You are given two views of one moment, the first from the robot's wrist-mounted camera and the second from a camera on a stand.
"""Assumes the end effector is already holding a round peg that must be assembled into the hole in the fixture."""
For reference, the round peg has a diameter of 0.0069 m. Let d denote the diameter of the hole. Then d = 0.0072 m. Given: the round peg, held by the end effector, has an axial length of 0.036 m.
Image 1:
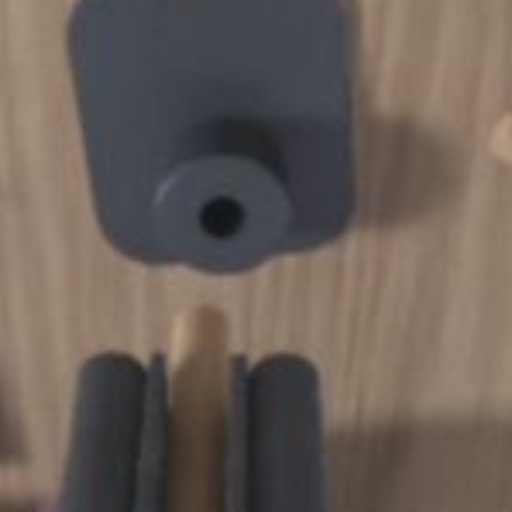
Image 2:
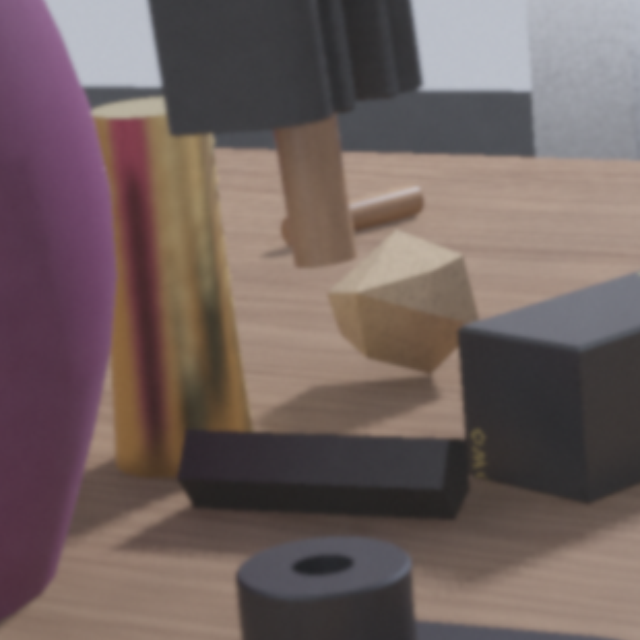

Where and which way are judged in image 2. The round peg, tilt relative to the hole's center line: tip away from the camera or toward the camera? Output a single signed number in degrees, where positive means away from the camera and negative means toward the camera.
-3
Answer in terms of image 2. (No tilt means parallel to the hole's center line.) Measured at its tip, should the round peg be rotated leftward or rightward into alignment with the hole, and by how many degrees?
Leftward, 4°
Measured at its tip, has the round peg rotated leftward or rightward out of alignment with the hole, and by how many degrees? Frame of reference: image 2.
Rightward, 4°
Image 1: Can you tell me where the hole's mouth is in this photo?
[222, 218]
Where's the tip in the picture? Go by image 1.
[202, 327]
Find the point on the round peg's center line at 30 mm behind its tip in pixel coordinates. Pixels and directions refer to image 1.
[195, 494]
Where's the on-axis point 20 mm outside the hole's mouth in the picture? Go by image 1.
[220, 287]
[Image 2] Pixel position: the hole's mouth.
[322, 564]
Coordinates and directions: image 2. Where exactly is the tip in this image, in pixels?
[325, 261]
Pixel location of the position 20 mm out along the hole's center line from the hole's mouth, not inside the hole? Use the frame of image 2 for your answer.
[307, 393]
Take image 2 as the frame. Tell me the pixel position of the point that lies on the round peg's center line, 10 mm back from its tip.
[312, 170]
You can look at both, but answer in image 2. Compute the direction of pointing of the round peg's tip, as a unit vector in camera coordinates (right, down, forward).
[0.15, 0.97, 0.21]
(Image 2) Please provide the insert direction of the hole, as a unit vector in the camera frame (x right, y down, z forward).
[0.09, 0.96, 0.26]
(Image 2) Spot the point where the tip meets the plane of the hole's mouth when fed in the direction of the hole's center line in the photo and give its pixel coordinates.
[352, 561]
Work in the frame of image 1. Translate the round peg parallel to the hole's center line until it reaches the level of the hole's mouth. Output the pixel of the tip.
[208, 202]
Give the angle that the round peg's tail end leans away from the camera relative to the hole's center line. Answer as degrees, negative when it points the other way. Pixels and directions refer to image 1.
4
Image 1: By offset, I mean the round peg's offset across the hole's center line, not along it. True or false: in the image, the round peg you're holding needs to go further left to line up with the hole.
False
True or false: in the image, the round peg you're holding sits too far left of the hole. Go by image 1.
True
